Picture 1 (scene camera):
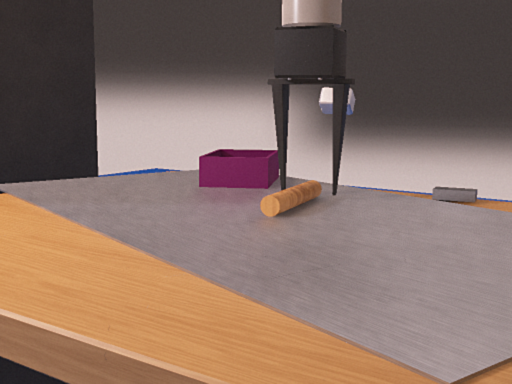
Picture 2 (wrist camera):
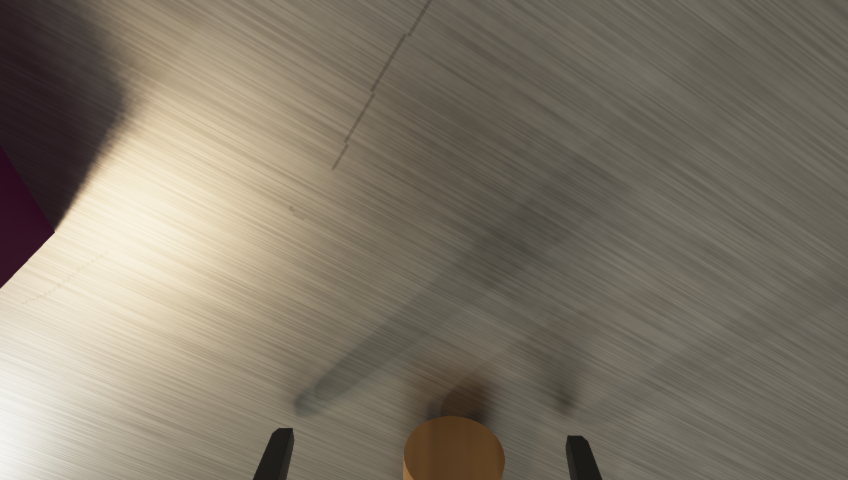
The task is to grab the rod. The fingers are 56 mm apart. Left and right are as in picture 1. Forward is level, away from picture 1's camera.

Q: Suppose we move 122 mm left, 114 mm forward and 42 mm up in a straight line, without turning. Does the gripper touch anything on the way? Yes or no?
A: Yes
